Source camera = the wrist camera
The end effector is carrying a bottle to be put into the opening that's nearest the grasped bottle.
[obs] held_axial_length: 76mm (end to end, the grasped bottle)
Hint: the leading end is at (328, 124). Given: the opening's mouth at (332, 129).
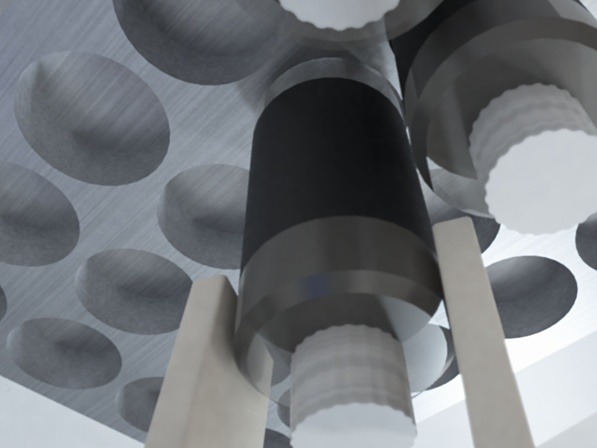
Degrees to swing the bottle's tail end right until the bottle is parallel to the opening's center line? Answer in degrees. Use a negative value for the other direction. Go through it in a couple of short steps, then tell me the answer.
Leading end at (328, 124)
50 mm back along its center line: (342, 290)
If it were straight, that would be at (325, 284)
The difference has a component of 17.1 px right
At about 6.42 px/mm, that's 17.1 / 6.42 = 2.7 mm
Its tail end leans asin(2.7 / 50) = 3° that way, so its leading end points left
Answer: -3
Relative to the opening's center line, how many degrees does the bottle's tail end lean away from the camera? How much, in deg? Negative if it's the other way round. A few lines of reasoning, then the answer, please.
Leading end at (328, 124)
50 mm back along its center line: (342, 290)
If it were straight, that would be at (325, 284)
The difference has a component of 6.6 px farther from the camera
At about 4.63 px/mm, that's 6.6 / 4.63 = 1.4 mm
Its tail end leans asin(1.4 / 50) = 2° that way, so its leading end points closer to the camera
Answer: 2
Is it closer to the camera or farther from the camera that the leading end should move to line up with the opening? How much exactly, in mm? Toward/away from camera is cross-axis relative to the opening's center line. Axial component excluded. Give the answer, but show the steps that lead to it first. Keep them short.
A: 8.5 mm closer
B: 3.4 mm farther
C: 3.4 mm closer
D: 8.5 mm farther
Leading end at (328, 124), opening at (332, 129)
Gap along the axis ≈ 4.2 mm
Pushed straight in, it lands at (328, 115)
Its miss has a component of 13.4 px closer to the camera
Scale that way ≈ 3.97 px/mm
Offset = 13.4 / 3.97 = 3.4 mm
Answer: B
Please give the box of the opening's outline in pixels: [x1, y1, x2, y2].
[257, 58, 407, 190]
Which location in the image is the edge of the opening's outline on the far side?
(331, 190)
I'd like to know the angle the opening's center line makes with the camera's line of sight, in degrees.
29°
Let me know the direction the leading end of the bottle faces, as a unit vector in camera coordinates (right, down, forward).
[-0.06, -0.66, 0.75]
